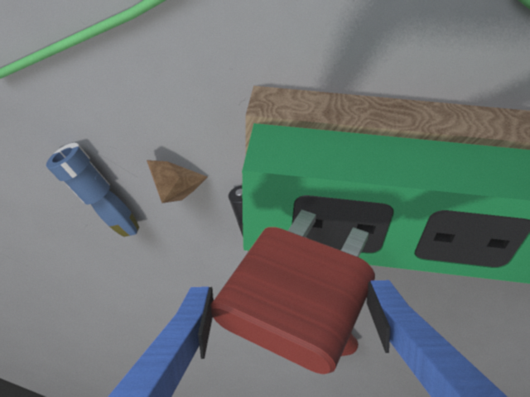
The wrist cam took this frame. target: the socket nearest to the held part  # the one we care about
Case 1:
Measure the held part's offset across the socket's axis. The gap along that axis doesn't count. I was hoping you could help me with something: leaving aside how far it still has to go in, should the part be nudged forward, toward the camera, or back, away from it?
back
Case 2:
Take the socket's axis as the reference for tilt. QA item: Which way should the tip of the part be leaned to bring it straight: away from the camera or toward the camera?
The tip should be leaned 2° toward the camera.
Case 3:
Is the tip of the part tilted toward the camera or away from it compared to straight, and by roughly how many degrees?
Away from the camera, 2°
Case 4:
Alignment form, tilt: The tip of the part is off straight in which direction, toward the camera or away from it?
The tip is off straight by 2° away from the camera.
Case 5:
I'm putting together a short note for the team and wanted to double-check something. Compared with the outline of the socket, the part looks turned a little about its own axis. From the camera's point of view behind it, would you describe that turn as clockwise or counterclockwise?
Counterclockwise
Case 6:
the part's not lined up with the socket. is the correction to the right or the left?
to the right
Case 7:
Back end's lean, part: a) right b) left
b
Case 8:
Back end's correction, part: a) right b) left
a
